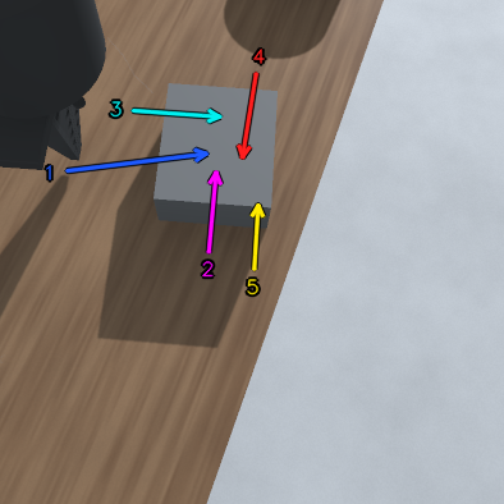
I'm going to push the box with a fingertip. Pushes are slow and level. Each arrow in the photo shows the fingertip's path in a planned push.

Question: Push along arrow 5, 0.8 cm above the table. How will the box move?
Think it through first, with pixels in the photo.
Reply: The push goes from (254, 268) to (258, 205).
In the photo, it goes mostly up.
The center of mass is at (217, 155). Projected to the push's height, it's at (217, 161).
The push's line passes right of the center of mass.
Pushing up, right of the center of mass, turns it counterclockwise.
Answer: It slides, and turns counterclockwise by about 15° (seen from above).
